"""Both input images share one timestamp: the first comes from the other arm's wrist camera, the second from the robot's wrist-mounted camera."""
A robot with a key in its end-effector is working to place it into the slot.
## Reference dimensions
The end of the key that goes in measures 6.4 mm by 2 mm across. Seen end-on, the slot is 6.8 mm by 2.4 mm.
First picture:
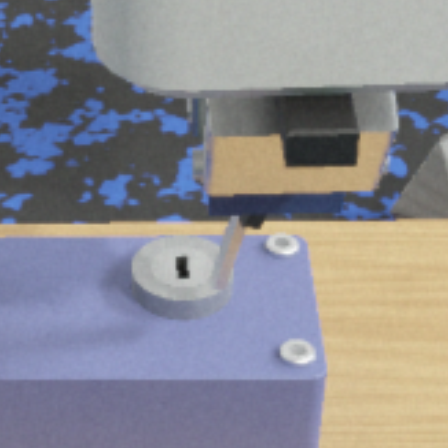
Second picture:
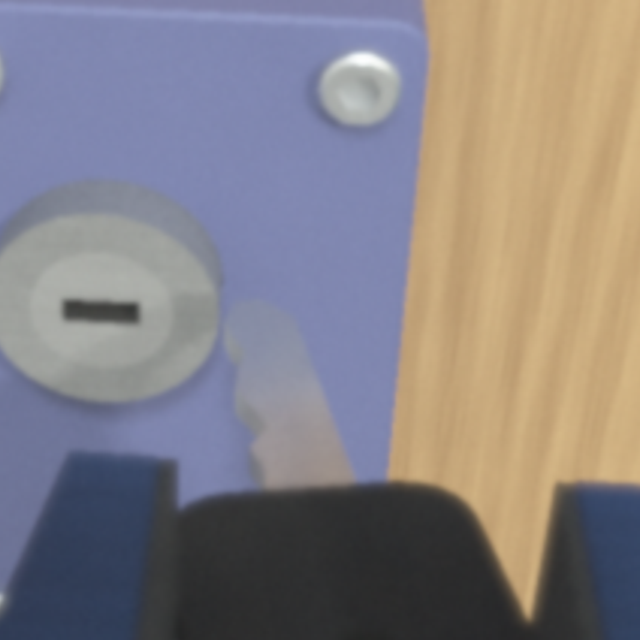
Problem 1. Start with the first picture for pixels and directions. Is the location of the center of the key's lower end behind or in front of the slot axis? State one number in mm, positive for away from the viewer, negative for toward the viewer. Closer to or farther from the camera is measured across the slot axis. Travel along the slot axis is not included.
-12.2
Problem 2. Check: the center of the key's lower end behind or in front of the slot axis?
In front
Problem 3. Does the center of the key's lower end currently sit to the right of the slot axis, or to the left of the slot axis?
Right
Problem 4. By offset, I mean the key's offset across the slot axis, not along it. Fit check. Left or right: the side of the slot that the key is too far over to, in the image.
Right
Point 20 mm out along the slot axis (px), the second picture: [68, 475]
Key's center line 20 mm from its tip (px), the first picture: [238, 219]
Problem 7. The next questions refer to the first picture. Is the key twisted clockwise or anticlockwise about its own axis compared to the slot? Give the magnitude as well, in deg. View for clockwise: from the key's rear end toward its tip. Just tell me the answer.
0°
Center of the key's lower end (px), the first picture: [215, 285]
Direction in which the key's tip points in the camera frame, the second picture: [-0.13, -0.36, 0.92]
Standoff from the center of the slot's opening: 6.0 mm
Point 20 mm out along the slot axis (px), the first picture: [185, 188]
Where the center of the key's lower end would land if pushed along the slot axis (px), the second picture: [250, 266]
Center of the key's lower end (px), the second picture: [247, 311]
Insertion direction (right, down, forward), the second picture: [0.06, -0.51, 0.86]
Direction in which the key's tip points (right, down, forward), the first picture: [-0.10, 0.62, 0.78]
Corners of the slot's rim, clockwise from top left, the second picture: [61, 298], [140, 302], [141, 324], [62, 320]
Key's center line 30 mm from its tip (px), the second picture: [321, 540]
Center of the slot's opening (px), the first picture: [182, 267]
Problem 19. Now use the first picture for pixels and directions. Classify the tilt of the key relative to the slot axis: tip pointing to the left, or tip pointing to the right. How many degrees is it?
Left, 10°
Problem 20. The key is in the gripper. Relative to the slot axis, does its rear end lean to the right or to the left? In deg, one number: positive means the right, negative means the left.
10
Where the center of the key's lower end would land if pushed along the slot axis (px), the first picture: [214, 309]
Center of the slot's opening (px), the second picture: [101, 311]
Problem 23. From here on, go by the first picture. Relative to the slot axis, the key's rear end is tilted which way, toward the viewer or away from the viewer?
Toward
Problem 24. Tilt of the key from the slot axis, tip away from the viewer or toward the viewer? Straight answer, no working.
Away
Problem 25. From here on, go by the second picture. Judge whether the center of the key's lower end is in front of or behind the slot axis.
In front
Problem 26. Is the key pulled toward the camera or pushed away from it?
pulled
